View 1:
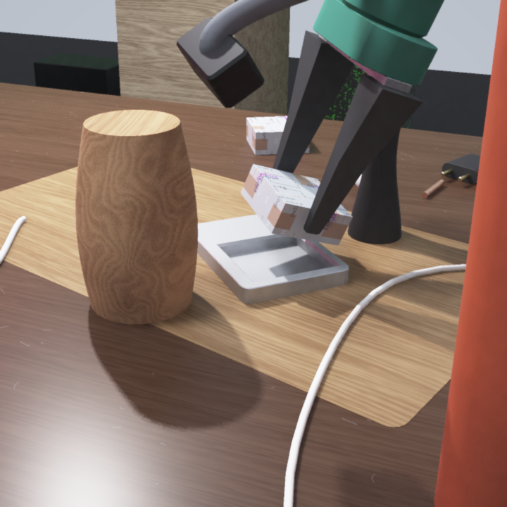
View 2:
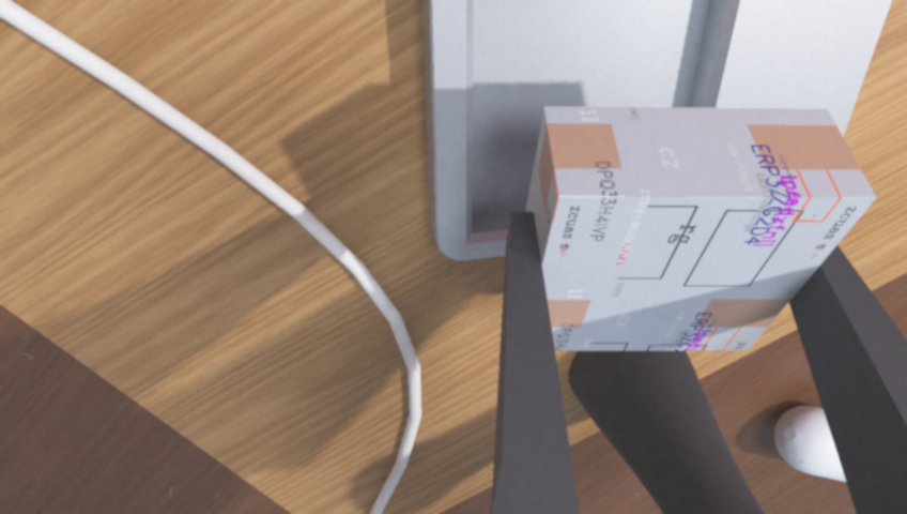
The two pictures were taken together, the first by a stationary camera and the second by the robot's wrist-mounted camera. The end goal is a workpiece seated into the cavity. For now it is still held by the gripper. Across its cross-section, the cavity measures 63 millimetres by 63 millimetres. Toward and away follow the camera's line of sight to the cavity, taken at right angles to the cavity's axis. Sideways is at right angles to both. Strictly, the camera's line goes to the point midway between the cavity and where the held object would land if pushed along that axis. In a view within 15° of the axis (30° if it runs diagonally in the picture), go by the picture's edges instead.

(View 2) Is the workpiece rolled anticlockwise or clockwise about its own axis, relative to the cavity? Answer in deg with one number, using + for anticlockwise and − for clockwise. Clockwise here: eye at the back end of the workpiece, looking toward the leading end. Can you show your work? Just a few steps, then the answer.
Across its leading end, its midline runs from (527, 202) to (767, 202)
Matched to the cavity, that would run from (527, 202) to (767, 202)
So it's rolled about 0°
Answer: 0
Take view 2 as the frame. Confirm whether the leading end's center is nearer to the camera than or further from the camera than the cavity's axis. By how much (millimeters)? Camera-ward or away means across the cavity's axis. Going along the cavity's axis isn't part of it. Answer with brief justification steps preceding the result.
View 2: leading end at (647, 202), cavity at (594, 119)
View 1: leading end at (288, 219), cavity at (276, 254)
Let g be the gap along the axis, d the offset away from view 2's camera, and s the offset to the right in view 2
s ≈ -4.4 mm
In view 2 it looks 22.7 mm out along the axis: 0.53 g + 0.85 d + 0.02 s = 22.7
In view 1 it looks 25.8 mm out along the axis: 0.91 g + 0.4 d + 0.14 s = 25.8
Solving: g = 23.8 mm, d = 12.0 mm
Answer: 12.0 mm further
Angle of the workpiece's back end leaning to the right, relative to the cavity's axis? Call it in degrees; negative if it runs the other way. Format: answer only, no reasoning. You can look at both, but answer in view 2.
-21
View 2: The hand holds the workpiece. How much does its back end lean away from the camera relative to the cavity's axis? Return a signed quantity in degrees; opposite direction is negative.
8
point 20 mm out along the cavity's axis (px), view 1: (277, 229)
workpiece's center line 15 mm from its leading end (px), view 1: (297, 201)
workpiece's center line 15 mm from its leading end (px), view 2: (661, 253)
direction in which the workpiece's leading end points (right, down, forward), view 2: [-0.02, -0.80, 0.59]
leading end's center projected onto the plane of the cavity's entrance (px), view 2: (608, 159)
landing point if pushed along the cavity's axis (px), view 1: (287, 249)
